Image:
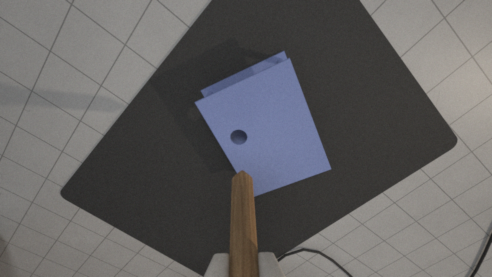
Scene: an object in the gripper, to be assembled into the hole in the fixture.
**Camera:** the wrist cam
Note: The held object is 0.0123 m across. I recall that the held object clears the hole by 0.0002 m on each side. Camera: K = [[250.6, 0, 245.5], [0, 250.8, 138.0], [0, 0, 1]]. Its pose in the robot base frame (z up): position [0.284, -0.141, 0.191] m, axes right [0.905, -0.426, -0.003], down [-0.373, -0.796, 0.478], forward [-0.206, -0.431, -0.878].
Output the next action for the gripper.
Swing the object's rear end 5.6 deg nearer to the camera, pivoting on its tip. Move the object 3.3 mm to the left and 3.5 mm nearer to the camera. Then slide it straight in.
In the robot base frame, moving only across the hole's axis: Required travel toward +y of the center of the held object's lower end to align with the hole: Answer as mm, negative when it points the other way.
4.7
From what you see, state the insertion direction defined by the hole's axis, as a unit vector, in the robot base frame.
[0.00, 0.00, -1.00]
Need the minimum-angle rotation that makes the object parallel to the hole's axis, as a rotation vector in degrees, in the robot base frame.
[-6, 1, 0]
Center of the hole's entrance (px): (238, 137)
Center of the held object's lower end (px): (242, 172)
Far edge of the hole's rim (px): (238, 144)
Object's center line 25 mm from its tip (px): (242, 204)
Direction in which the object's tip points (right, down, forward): [-0.03, -0.56, 0.83]
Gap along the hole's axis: 38.3 mm
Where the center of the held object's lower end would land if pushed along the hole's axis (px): (243, 141)
